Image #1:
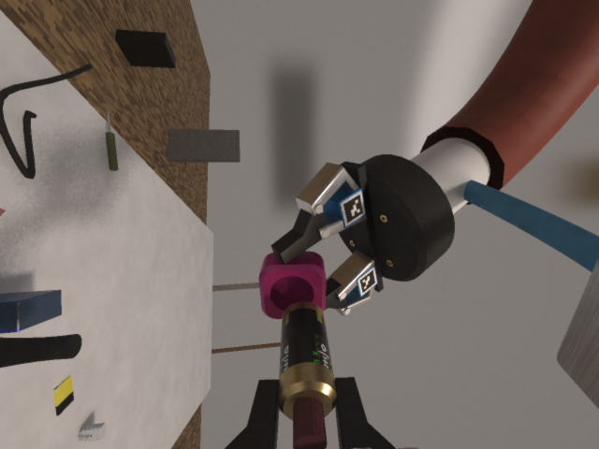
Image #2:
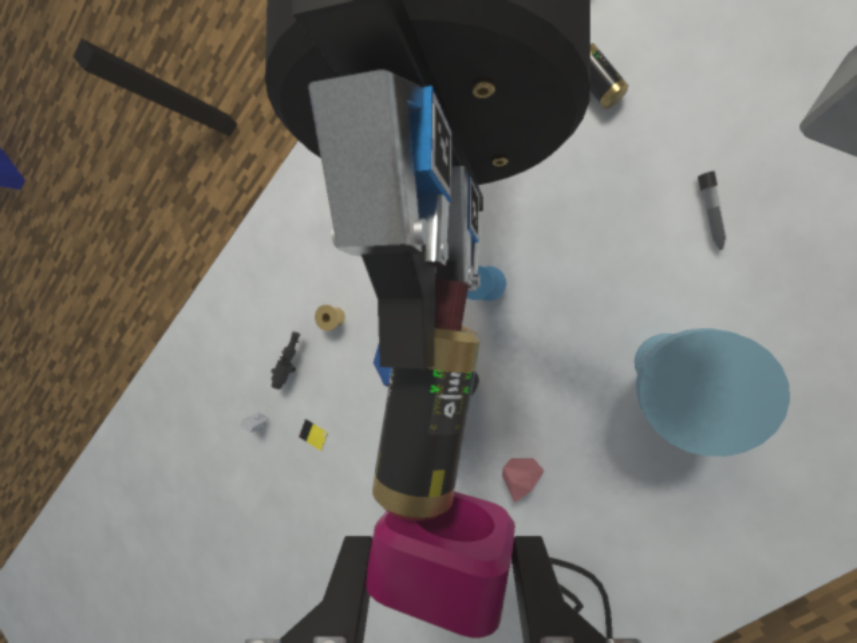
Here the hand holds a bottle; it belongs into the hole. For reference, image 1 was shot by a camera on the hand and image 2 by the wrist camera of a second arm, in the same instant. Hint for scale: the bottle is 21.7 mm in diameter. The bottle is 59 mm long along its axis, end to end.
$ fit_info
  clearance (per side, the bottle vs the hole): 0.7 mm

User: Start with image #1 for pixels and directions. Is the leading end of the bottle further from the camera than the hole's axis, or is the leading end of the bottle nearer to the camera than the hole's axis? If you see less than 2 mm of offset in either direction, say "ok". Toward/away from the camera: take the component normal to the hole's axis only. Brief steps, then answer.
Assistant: Image #1: leading end at [302, 315], hole at [292, 294]
Image #2: leading end at [411, 500], hole at [452, 515]
Let g be the gap along the axis, d the offset away from image #1's camera, and s the offset to the right in image #1
s ≈ 5.9 mm
In image #1 it looks 10.3 mm out along the axis: 0.61 g + 0.79 d - 0.03 s = 10.3
In image #2 it looks 1.4 mm out along the axis: 0.89 g + 0.09 d - 0.45 s = 1.4
Solving: g = 3.5 mm, d = 10.6 mm
Final answer: Further
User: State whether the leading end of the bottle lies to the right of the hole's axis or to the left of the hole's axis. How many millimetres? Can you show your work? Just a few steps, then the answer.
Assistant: Leading end at [302, 315], hole at [292, 294]
Gap along the axis ≈ 3.5 mm
Pushed straight in, it lands at [302, 311]
Its miss has a component of 11.2 px to the right
Scale that way ≈ 1.89 px/mm
Offset = 11.2 / 1.89 = 5.9 mm
Final answer: 5.9 mm right
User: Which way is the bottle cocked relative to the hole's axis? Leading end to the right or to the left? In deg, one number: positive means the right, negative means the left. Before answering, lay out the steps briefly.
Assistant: Leading end at [302, 315]
50 mm back along its center line: [308, 415]
If it were straight, that would be at [303, 417]
The difference has a component of 5.4 px to the right
At about 2.88 px/mm, that's 5.4 / 2.88 = 1.9 mm
Its rear end leans asin(1.9 / 50) = 2° that way, so its leading end points to the left
Final answer: -2
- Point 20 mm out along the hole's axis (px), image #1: [290, 323]
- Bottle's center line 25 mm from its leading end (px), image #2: [426, 409]
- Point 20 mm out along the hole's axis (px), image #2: [464, 443]
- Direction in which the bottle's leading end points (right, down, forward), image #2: [-0.17, 0.98, 0.05]
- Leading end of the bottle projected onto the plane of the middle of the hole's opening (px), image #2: [409, 513]
